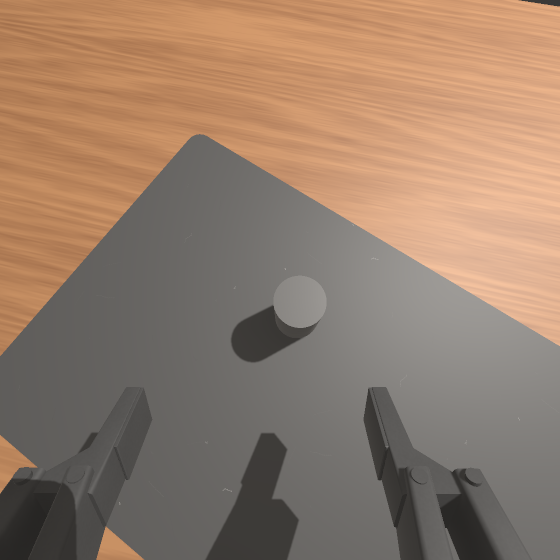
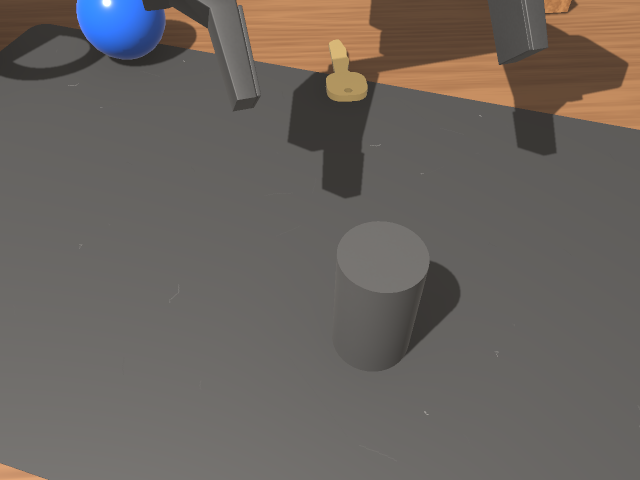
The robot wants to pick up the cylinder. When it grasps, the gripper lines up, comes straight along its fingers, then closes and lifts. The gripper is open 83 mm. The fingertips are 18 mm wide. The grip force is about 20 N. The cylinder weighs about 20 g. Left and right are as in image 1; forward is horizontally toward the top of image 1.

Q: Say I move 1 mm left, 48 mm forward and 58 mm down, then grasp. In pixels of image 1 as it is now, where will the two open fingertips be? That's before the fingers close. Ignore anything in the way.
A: [192, 309] and [336, 309]

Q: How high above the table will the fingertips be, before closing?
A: 10 mm

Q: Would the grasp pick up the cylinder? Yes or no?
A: Yes
